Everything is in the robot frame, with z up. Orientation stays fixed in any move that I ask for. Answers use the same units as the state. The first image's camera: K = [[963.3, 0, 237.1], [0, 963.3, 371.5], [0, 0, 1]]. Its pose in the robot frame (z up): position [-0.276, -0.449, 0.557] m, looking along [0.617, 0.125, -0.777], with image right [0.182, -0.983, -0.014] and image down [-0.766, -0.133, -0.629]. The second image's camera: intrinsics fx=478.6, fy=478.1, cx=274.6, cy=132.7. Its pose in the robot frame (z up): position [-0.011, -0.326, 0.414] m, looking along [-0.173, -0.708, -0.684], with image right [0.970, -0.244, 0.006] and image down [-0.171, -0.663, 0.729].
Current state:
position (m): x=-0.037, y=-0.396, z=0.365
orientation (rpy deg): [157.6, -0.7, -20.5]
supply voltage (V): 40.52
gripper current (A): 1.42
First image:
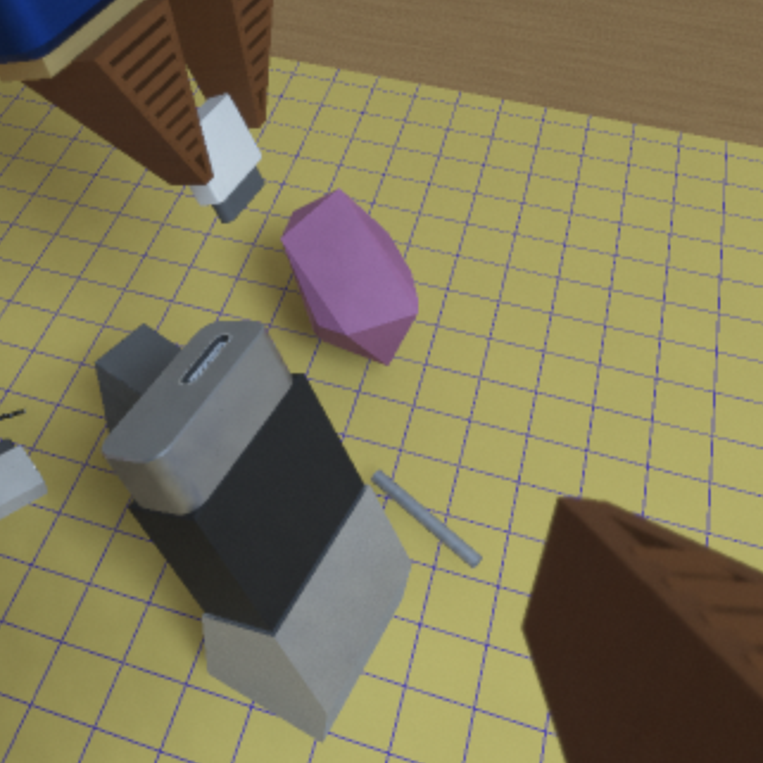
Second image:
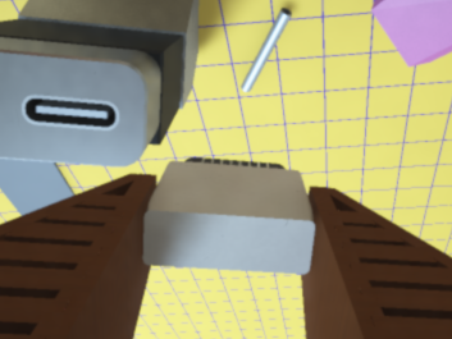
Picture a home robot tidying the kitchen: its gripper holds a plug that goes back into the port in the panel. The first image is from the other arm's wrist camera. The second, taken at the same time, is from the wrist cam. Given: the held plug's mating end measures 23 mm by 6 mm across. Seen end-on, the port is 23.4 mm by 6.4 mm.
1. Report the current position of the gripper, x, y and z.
x=-0.037, y=-0.396, z=0.365

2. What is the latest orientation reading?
[157.6, -0.7, -20.5]

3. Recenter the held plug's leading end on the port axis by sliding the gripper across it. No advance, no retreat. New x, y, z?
x=-0.077, y=-0.378, z=0.364

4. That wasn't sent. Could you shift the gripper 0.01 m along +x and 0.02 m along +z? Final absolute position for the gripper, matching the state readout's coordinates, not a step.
x=-0.027, y=-0.396, z=0.385
